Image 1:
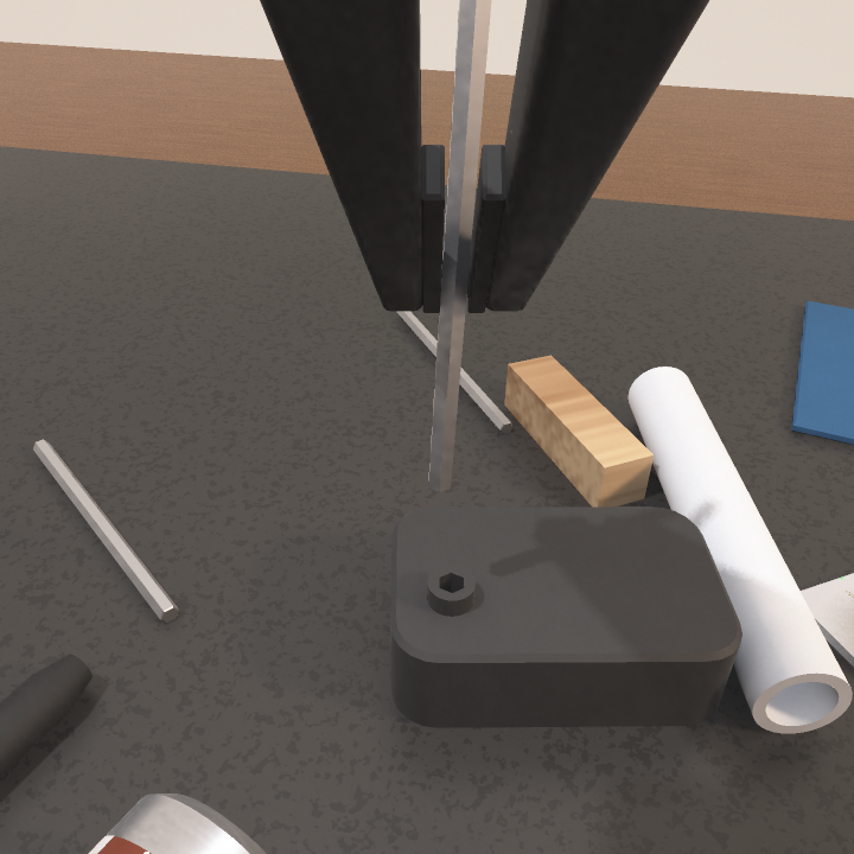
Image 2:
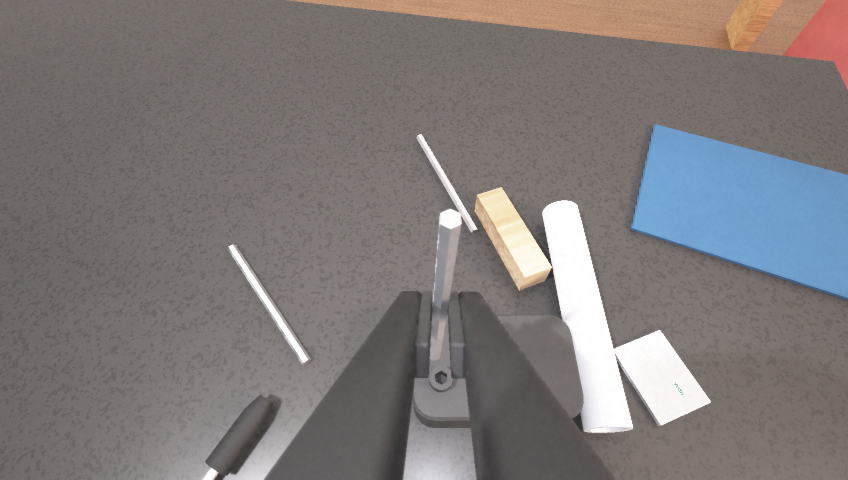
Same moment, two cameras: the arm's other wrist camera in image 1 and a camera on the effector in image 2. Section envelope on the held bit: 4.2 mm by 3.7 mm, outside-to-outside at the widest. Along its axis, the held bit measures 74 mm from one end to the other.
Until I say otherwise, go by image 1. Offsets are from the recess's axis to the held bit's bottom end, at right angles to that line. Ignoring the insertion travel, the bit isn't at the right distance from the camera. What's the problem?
It's too far from the camera.
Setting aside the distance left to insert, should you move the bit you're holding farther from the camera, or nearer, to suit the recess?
Nearer
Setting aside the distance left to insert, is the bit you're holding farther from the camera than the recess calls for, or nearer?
Farther
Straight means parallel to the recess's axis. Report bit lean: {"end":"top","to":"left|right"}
{"end":"top","to":"right"}
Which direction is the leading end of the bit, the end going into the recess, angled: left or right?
left
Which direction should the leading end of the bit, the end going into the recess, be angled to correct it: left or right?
right
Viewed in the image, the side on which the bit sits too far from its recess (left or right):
Left
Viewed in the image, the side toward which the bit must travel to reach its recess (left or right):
Right
